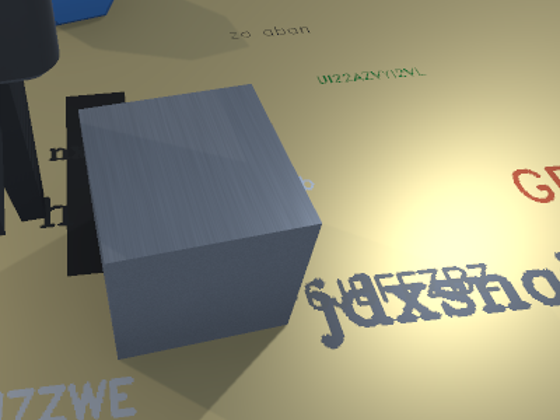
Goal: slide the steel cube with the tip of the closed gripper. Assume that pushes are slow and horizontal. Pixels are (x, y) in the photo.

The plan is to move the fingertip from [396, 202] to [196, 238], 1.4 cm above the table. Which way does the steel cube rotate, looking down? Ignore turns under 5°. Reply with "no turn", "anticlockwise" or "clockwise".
no turn
